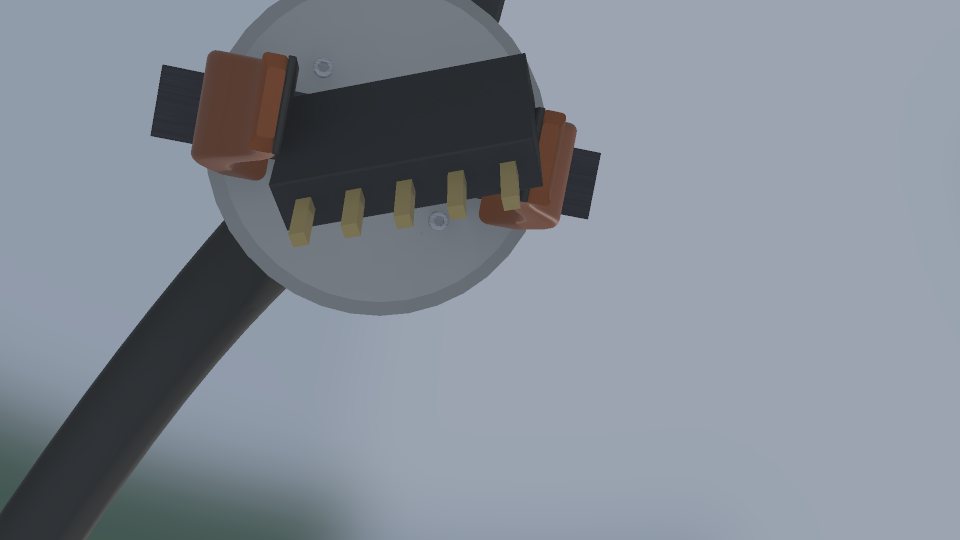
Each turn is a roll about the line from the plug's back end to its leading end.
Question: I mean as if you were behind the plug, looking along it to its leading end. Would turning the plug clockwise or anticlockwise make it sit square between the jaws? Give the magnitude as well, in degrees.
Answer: Anticlockwise, 25°
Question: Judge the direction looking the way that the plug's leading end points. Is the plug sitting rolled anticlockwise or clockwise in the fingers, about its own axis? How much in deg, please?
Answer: Clockwise, 25°
